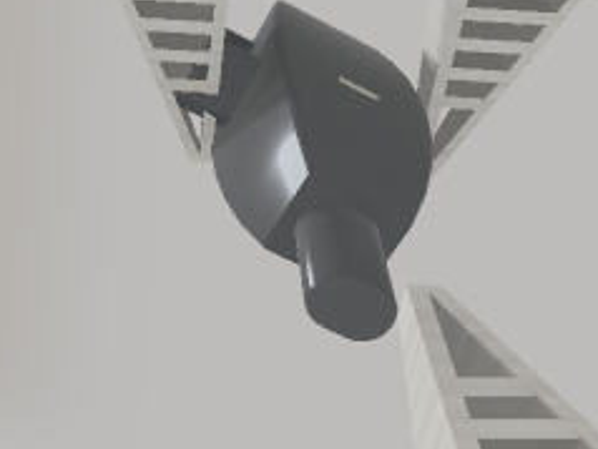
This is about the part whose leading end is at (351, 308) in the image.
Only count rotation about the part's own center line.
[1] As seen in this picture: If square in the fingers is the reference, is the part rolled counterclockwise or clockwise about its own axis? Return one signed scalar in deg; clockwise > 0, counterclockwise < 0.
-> 24
